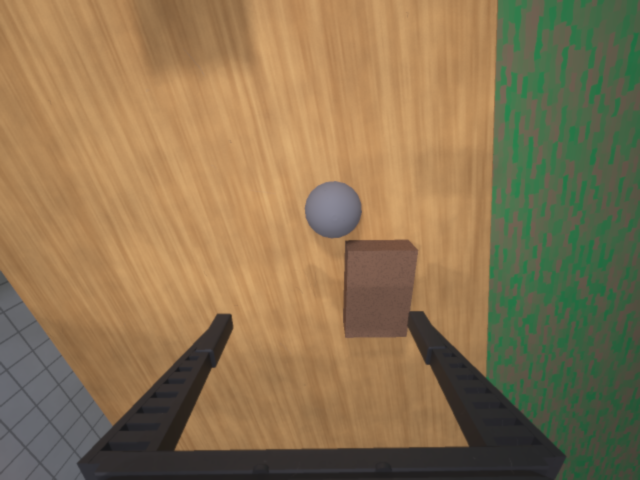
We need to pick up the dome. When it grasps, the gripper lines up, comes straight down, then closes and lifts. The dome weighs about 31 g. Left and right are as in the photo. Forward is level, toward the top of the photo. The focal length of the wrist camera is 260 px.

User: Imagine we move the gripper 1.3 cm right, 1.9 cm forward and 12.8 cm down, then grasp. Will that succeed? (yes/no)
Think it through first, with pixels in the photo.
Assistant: Open fingertips: [282, 223] and [382, 222]
Their height above the table: 0.7 cm
Way in: clear.
The fingers overlap it by 2.1 cm from their tips.
Width at the pads: 5.3 cm
Once gripped, the pads press on it about 20° from head-on.
Weight: about 31 g
Center of mass: [333, 212], 1.2 cm horizontally from the middle of where it's gripped
The pads can hold that.
Answer: yes
